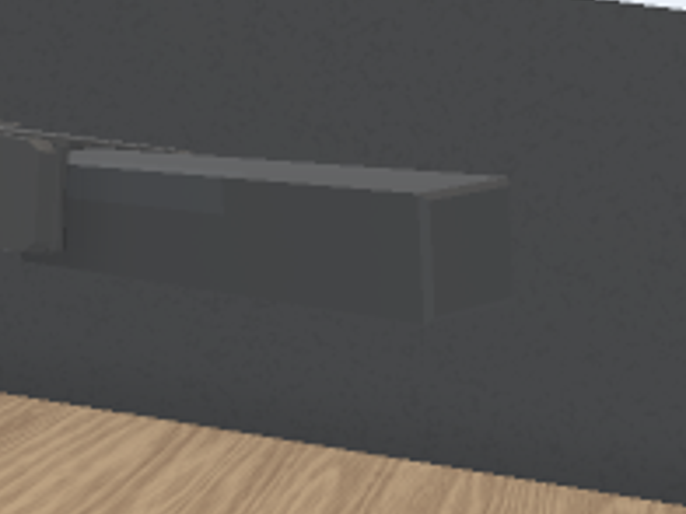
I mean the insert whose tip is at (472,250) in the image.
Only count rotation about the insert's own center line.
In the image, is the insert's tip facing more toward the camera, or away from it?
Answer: Toward
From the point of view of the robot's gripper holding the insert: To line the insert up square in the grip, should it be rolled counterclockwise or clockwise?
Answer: Counterclockwise
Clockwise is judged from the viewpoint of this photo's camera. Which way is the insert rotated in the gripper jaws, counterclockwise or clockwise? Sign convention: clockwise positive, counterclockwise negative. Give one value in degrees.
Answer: -10
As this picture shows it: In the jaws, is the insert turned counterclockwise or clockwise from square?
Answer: Counterclockwise
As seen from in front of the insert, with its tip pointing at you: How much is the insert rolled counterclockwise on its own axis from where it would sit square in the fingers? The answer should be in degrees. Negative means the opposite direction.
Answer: 10
